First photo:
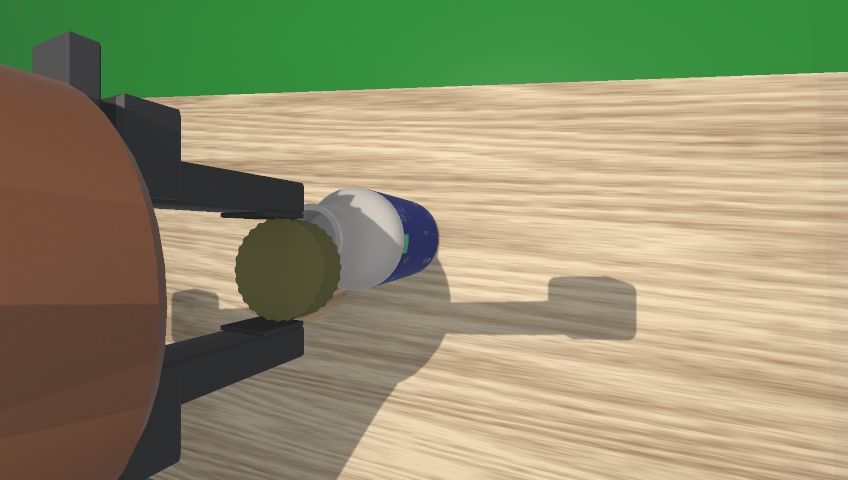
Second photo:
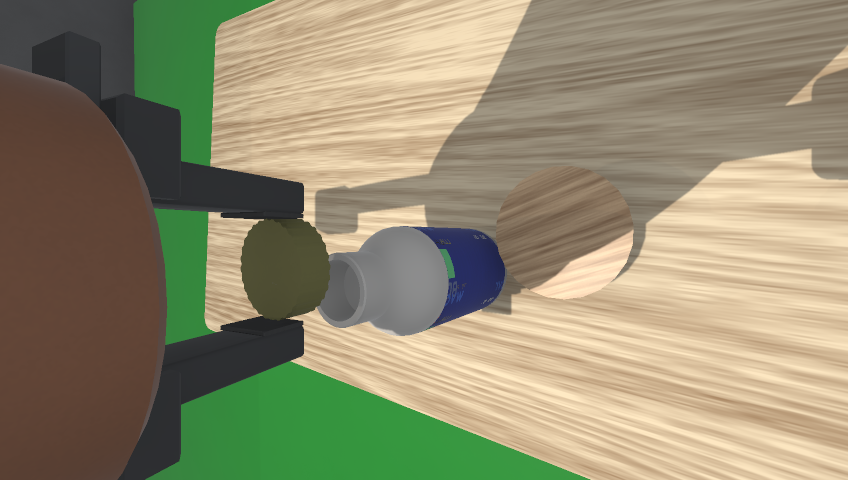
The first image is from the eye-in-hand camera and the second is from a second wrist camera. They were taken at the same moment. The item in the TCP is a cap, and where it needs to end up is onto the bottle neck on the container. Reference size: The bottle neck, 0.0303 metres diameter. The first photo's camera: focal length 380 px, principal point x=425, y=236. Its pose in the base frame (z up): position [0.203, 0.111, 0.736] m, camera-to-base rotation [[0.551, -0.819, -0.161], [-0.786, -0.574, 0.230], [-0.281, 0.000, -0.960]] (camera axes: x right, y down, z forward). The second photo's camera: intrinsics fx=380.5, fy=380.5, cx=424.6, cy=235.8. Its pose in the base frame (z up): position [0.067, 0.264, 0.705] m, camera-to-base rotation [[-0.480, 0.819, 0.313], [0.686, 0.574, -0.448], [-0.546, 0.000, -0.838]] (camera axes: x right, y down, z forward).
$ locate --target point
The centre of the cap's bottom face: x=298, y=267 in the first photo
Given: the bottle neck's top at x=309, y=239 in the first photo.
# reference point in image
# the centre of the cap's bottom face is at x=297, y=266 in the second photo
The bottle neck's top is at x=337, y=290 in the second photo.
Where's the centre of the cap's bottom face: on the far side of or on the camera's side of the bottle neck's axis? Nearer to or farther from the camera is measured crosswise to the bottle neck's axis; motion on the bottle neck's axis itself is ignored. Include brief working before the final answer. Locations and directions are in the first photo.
The first photo: leading end at x=298, y=267, bottle neck at x=309, y=239
The second photo: leading end at x=297, y=266, bottle neck at x=337, y=290
Let g be the gap along the axis, d the offset away from the first photo's camera, and s the offset downward in the first photo
s ≈ 10.9 mm
In the first photo it looks 4.1 mm out along the axis: 0.55 g + 0.83 d - 0.05 s = 4.1
In the second photo it looks 13.1 mm out along the axis: 0.73 g - 0.68 d - 0.08 s = 13.1
Solving: g = 15.1 mm, d = -4.4 mm
So: camera's side
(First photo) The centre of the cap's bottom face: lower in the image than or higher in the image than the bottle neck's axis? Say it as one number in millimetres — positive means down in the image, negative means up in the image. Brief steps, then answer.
Leading end at x=298, y=267, bottle neck at x=309, y=239
Gap along the axis ≈ 15.0 mm
Pushed straight on, it lands at x=320, y=265
Its miss has a component of 26.2 px down in the image
Scale that way ≈ 2.41 px/mm
Offset = 26.2 / 2.41 = 10.9 mm
So: 10.9
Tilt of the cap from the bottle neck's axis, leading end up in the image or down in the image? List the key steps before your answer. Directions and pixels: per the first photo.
Leading end at x=298, y=267
10 mm back along its center line: x=281, y=268
If it were straight, that would be at x=281, y=270
The difference has a component of 1.3 px up in the image
At about 2.86 px/mm, that's 1.3 / 2.86 = 0.5 mm
Its rear end leans asin(0.5 / 10) = 3° that way, so its leading end points down in the image
So: down
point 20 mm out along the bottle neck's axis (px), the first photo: x=277, y=239
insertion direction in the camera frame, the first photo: [0.28, 0.00, 0.96]
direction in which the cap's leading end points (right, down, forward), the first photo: [0.26, 0.05, 0.96]
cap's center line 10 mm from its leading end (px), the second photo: x=274, y=269
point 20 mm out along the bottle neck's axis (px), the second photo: x=295, y=297
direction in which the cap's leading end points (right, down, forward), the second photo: [0.56, -0.05, 0.82]
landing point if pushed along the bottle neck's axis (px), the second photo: x=328, y=263
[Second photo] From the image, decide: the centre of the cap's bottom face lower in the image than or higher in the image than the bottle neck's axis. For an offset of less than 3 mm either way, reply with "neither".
higher
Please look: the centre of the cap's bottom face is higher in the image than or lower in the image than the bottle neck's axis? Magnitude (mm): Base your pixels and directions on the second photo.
11.2 mm higher
